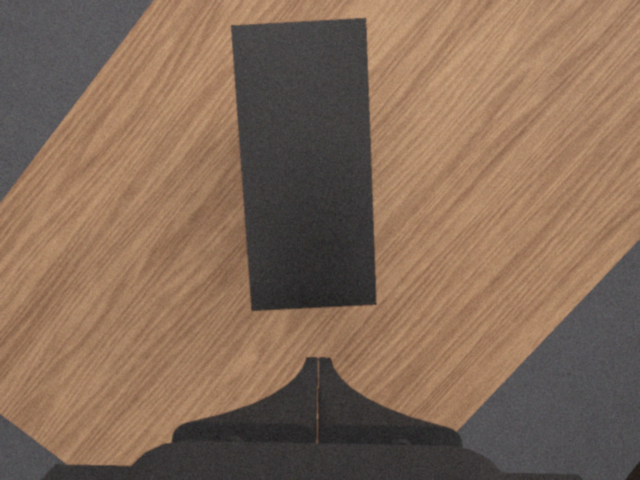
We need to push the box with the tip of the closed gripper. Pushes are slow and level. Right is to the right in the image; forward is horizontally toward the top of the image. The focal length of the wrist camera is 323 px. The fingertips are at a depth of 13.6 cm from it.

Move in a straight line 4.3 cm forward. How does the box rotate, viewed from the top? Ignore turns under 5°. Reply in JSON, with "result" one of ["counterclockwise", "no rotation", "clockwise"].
{"result": "no rotation"}

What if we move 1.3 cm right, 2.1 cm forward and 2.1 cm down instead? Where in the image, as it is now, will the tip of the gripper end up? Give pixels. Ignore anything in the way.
(344, 298)

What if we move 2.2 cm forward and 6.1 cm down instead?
(320, 280)
